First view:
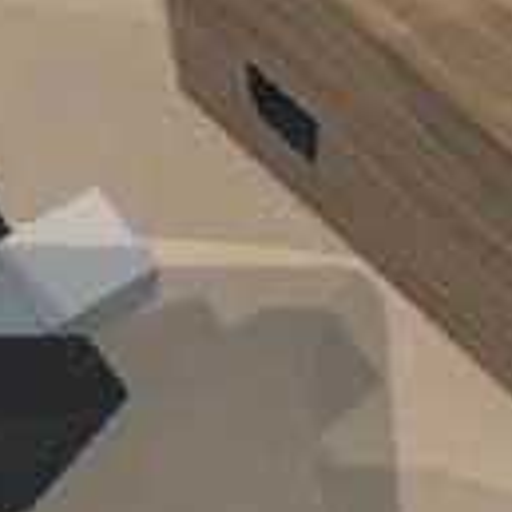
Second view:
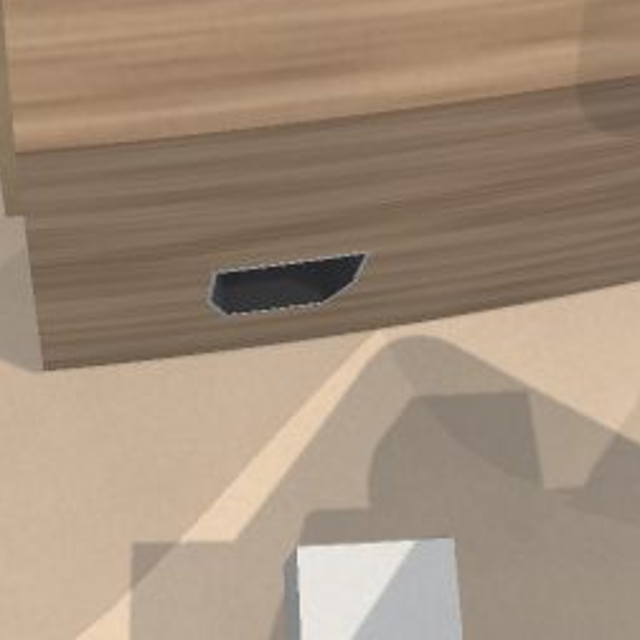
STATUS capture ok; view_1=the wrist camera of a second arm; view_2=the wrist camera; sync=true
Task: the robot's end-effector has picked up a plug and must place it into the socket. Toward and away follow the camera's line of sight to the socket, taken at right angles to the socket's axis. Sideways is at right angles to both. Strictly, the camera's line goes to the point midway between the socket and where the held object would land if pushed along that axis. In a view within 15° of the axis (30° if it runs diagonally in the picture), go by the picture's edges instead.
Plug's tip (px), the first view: (130, 249)
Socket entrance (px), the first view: (283, 116)
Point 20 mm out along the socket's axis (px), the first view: (159, 212)
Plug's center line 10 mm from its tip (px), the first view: (55, 294)
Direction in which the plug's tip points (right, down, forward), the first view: [0.76, -0.43, 0.48]
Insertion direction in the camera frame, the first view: [0.69, -0.54, 0.48]
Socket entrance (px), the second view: (283, 287)
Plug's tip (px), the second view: (361, 555)
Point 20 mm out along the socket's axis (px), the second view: (321, 495)
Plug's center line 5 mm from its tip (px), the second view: (364, 611)
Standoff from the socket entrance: 26.0 mm
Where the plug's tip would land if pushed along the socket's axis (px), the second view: (309, 278)
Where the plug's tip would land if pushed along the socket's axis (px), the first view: (295, 120)
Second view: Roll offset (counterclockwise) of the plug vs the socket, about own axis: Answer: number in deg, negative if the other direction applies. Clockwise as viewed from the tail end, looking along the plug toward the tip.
-2
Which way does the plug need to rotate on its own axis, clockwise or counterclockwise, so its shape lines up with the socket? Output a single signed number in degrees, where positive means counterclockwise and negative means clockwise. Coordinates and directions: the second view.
+2
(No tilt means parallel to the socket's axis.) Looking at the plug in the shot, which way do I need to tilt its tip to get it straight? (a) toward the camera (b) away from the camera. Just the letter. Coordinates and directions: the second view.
a
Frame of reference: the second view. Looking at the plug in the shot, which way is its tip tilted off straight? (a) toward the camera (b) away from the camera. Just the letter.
b
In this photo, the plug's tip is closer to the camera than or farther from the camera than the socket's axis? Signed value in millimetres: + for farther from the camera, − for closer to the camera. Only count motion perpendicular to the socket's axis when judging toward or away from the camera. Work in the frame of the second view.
-0.9
